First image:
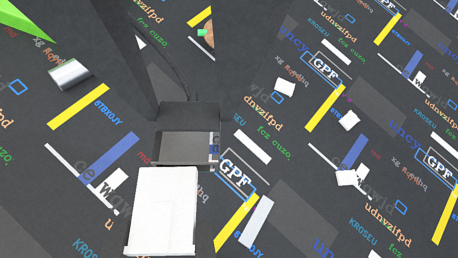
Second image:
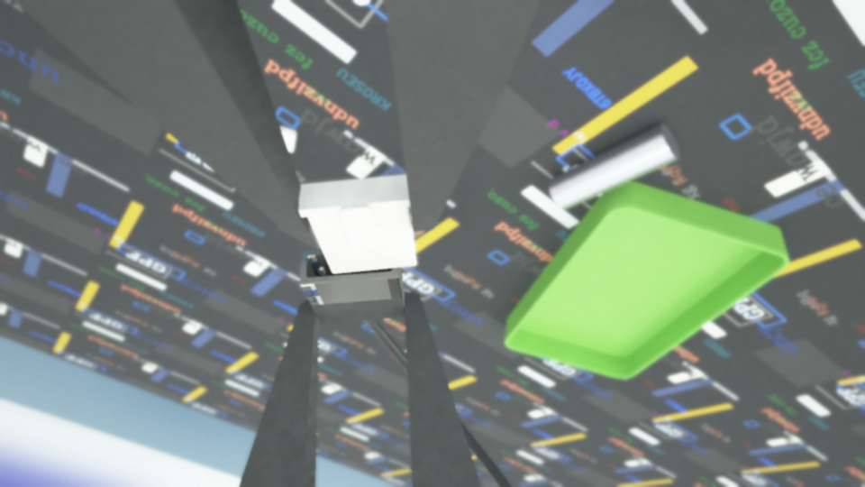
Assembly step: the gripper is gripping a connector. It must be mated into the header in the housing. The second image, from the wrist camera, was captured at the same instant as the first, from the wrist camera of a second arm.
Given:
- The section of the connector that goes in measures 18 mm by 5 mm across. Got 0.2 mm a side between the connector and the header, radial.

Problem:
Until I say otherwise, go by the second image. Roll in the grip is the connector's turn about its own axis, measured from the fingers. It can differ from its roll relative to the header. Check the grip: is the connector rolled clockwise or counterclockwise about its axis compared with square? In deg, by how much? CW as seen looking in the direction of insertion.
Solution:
counterclockwise, 5°
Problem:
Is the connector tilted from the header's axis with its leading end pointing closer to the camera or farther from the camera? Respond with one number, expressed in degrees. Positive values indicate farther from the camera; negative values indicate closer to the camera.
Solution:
-1
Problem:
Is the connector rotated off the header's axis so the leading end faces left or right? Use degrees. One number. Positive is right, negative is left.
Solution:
1
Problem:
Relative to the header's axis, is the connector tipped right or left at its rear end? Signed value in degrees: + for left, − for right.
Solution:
1
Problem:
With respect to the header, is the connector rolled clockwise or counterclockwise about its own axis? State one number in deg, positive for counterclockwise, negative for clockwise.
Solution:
1
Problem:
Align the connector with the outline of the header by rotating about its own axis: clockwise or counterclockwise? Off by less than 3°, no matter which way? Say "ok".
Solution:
ok
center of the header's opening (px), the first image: [185, 168]
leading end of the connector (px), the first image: [169, 169]
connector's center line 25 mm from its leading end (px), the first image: [160, 253]
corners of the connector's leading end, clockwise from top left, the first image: [139, 166], [196, 165], [198, 171], [143, 172]
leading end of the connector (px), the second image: [373, 259]
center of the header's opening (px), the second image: [349, 263]
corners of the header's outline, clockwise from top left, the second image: [307, 255], [391, 249], [392, 271], [305, 277]
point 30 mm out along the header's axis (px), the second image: [322, 181]
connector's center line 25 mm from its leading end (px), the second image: [355, 192]
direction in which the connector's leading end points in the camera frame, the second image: [0.03, 0.49, 0.87]
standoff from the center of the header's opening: 0.3 mm
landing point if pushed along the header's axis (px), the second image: [374, 260]
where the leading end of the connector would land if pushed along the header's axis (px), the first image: [169, 168]
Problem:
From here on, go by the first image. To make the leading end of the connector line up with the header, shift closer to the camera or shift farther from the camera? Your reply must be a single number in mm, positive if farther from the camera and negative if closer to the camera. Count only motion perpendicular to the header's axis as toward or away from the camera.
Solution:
-1.3
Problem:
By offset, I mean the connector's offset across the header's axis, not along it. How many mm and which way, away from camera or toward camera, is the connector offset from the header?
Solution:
1.3 mm away from the camera.
